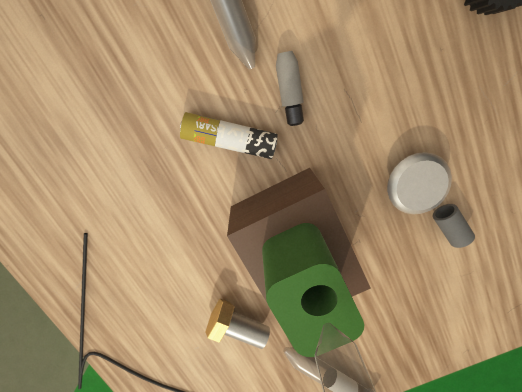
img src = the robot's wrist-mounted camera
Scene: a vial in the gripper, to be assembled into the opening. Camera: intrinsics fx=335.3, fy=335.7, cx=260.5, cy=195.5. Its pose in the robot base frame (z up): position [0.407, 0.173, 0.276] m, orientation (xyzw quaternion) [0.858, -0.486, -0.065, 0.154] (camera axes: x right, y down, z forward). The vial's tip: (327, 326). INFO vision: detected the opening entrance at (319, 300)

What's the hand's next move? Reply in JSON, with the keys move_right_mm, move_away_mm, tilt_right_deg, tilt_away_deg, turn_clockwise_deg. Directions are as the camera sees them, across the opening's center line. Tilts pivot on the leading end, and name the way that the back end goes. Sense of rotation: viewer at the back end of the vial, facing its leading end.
{"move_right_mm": 0.0, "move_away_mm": 0.1, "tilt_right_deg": 0, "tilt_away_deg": 0, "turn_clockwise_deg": 0}
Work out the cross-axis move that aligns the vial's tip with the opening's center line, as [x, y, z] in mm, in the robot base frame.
[0.0, -0.1, 0.0]
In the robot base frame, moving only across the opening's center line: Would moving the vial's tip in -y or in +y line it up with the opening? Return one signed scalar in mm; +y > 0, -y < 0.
-0.1
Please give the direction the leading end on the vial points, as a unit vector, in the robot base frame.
[0.00, 0.00, -1.00]
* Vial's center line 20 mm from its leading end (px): (339, 361)
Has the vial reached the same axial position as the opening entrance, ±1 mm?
No
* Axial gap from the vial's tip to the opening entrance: 19.0 mm
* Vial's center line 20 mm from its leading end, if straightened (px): (339, 361)
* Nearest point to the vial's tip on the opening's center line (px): (327, 326)
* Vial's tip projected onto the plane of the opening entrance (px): (319, 300)
